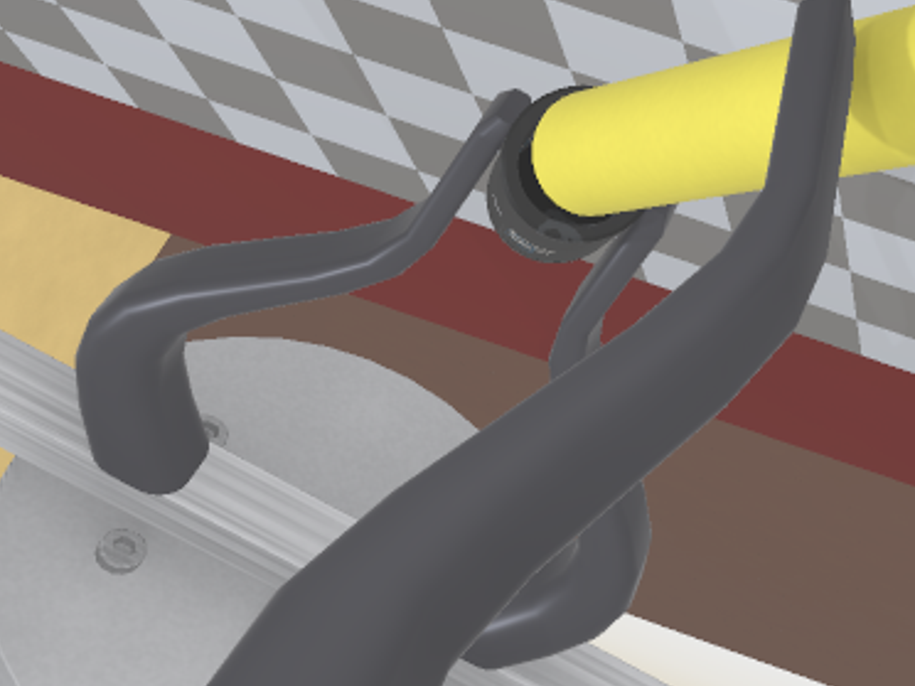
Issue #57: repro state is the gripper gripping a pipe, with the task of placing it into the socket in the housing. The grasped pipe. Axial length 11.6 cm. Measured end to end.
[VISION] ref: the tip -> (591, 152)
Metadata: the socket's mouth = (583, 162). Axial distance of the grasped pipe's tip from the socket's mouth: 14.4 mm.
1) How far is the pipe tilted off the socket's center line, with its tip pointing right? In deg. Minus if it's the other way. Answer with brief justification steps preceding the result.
Tip at (591, 152)
30 mm back along its center line: (777, 114)
If it were straight, that would be at (630, 103)
The difference has a component of 151.8 px right
At about 13.49 px/mm, that's 151.8 / 13.49 = 11.3 mm
Its rear end leans asin(11.3 / 30) = 22° that way, so its tip points left
Answer: -22
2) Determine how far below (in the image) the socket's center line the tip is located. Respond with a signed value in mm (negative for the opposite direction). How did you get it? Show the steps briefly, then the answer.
Tip at (591, 152), socket at (583, 162)
Gap along the axis ≈ 14.4 mm
Pushed straight in, it lands at (576, 171)
Its miss has a component of 8.8 px down in the image
Scale that way ≈ 10.6 px/mm
Offset = 8.8 / 10.6 = 0.8 mm
Answer: 0.8
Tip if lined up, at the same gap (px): (598, 143)
